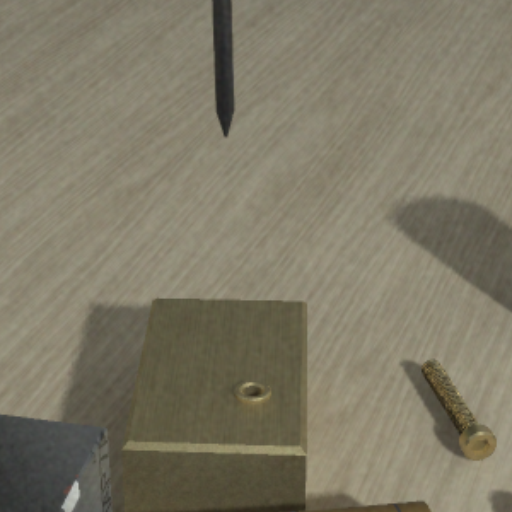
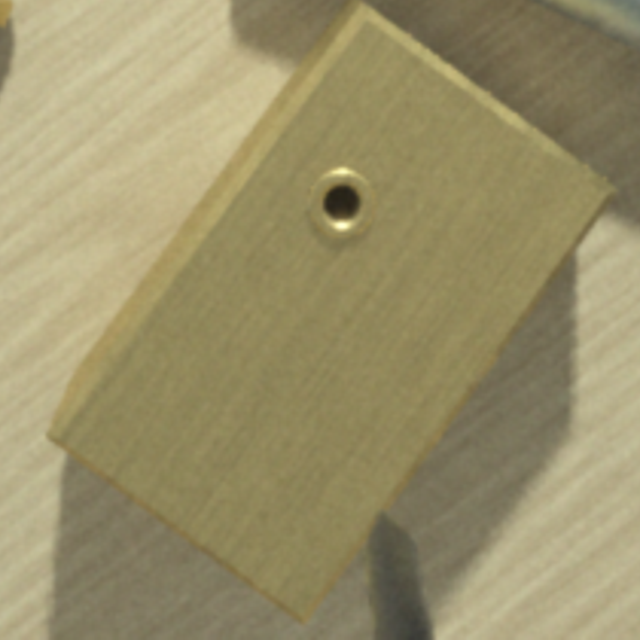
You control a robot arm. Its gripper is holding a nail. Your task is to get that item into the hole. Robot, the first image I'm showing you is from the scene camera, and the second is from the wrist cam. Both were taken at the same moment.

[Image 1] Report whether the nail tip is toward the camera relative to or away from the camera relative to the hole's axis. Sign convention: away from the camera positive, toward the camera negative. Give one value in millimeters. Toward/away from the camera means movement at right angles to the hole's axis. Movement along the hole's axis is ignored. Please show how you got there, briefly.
Image 1: tip at (225, 137), hole at (252, 389)
Image 2: tip at (382, 512), hole at (342, 204)
Let g be the gap along the axis, d the offset away from image 1's camera, and s the offset to the right in image 1
s ≈ -6.5 mm
In image 1 it looks 59.3 mm out along the axis: 0.84 g + 0.54 d + 0.01 s = 59.3
In image 2 it looks -3.2 mm across the axis (right is positive): -0.74 d - 0.67 s = -3.2
Solving: g = 64.1 mm, d = 10.2 mm
Final answer: +10.2
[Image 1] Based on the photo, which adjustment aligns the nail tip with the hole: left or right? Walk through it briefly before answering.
Tip at (225, 137), hole at (252, 389)
Gap along the axis ≈ 64.1 mm
Pushed straight in, it lands at (227, 368)
Its miss has a component of 25.4 px left
Scale that way ≈ 3.9 px/mm
Offset = 25.4 / 3.9 = 6.5 mm
Final answer: Right
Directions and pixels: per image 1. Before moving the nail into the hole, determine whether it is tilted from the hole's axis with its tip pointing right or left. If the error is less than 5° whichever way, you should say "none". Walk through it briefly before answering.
Tip at (225, 137)
20 mm back along its center line: (223, 54)
If it were straight, that would be at (225, 55)
The difference has a component of 2.2 px left
At about 4.38 px/mm, that's 2.2 / 4.38 = 0.5 mm
Its tail end leans asin(0.5 / 20) = 1° that way, so its tip points right
Final answer: none
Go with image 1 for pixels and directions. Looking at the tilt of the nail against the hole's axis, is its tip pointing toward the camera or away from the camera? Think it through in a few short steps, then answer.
If it were straight, the nail would be seen about 68° from end-on
It's seen about 70° from end-on
Its tail end leans 70 - 68 = 2° away from the camera, so its tip points toward the camera
Final answer: Toward
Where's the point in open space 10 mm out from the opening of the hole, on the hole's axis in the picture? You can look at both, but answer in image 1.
(252, 355)
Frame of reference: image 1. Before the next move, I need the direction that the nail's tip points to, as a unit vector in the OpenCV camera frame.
[0.05, 0.87, 0.48]
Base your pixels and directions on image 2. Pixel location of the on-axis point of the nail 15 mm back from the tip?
(400, 615)
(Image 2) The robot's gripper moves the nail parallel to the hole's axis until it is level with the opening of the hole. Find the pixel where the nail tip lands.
(340, 293)
